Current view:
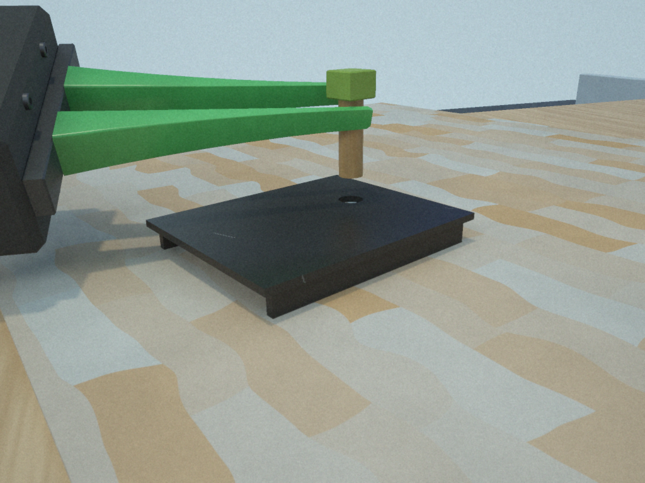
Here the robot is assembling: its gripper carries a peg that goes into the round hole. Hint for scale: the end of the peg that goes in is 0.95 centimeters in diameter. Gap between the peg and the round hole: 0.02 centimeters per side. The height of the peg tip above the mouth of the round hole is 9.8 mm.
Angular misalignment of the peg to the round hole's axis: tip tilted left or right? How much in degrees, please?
0°
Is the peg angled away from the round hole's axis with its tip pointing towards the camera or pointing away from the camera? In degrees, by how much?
0°
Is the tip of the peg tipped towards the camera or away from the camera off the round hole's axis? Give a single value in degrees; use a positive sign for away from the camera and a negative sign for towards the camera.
0
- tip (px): (350, 175)
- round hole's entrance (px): (350, 199)
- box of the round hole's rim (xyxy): [338, 195, 362, 203]
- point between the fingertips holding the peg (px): (364, 104)
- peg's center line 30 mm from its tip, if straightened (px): (351, 97)
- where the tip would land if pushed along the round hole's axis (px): (350, 199)
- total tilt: 0°
